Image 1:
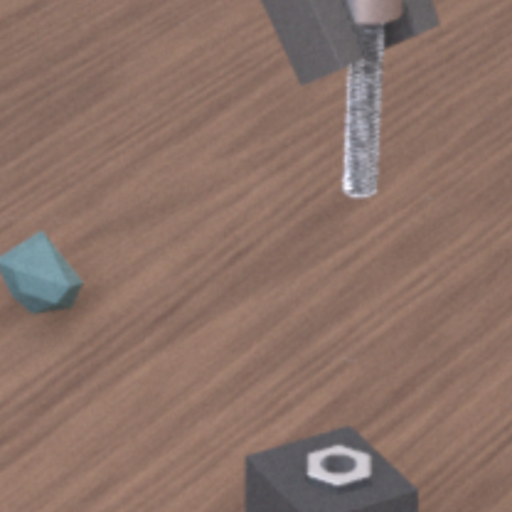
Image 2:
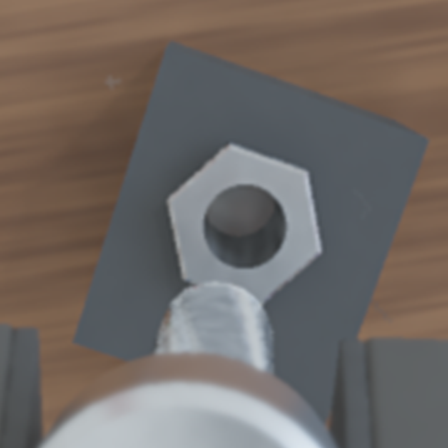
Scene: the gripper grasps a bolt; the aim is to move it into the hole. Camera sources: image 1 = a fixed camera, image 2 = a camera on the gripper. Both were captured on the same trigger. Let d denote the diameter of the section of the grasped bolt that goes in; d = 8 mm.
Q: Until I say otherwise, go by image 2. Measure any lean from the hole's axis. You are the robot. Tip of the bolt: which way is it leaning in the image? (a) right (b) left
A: a

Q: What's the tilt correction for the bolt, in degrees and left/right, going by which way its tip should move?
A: 2° left

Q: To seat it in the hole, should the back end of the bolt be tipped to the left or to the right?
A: right

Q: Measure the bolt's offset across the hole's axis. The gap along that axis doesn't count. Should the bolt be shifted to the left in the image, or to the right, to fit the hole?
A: It should be shifted to the right.

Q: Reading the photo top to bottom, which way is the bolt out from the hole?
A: Toward the top

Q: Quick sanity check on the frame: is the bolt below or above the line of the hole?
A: Above
